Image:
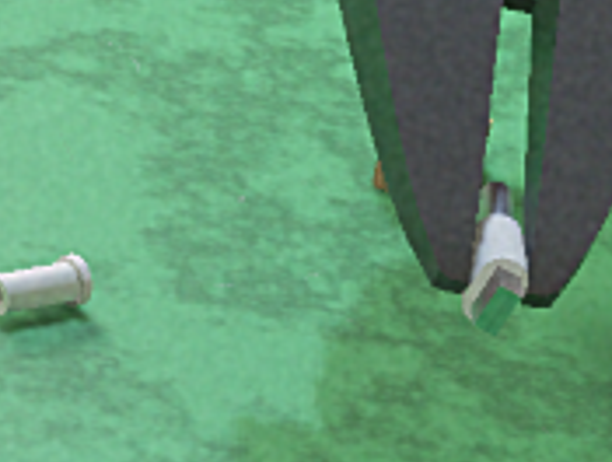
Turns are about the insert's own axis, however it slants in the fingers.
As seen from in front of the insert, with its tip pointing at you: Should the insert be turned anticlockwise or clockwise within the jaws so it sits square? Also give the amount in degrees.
18° anticlockwise
